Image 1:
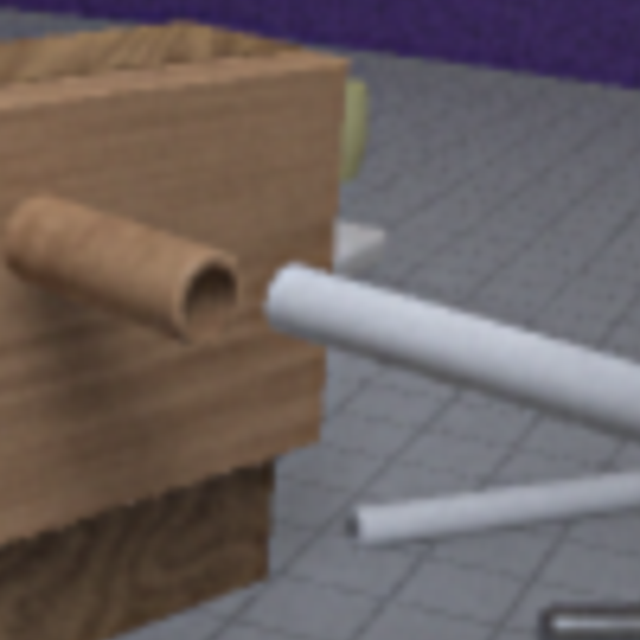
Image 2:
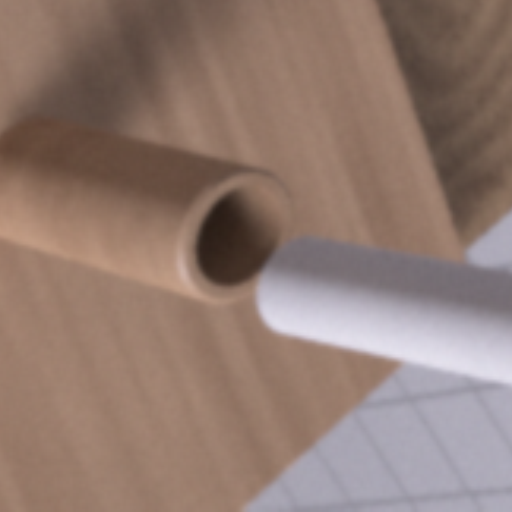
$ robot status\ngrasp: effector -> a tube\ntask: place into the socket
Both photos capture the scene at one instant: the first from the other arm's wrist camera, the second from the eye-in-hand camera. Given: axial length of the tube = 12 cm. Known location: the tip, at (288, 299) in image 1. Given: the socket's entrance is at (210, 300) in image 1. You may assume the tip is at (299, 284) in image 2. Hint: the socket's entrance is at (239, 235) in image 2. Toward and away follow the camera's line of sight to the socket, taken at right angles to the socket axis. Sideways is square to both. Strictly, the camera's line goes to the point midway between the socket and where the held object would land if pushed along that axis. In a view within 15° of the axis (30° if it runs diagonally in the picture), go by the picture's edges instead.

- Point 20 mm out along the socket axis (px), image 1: (344, 348)
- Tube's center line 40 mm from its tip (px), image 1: (616, 398)
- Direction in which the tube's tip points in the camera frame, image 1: [-0.72, -0.27, 0.64]
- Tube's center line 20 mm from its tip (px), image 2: (470, 318)
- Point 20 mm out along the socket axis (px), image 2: (403, 280)
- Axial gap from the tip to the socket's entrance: 1.15 cm
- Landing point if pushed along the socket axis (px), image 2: (207, 257)
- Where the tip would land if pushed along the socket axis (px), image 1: (213, 273)
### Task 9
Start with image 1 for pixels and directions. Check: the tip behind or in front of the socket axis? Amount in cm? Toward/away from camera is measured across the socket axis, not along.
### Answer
In front, 0.11 cm
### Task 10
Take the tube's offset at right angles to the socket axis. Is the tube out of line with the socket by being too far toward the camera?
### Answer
Yes
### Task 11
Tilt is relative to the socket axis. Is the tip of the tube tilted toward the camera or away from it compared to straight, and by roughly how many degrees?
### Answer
Toward the camera, 4.3°
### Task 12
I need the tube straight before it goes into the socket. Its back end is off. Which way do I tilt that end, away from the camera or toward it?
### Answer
Toward the camera.
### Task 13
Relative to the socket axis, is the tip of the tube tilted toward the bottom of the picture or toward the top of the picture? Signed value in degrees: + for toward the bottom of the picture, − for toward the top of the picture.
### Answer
+2.1
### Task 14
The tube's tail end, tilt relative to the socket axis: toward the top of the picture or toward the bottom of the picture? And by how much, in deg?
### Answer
Up, 2.1 deg
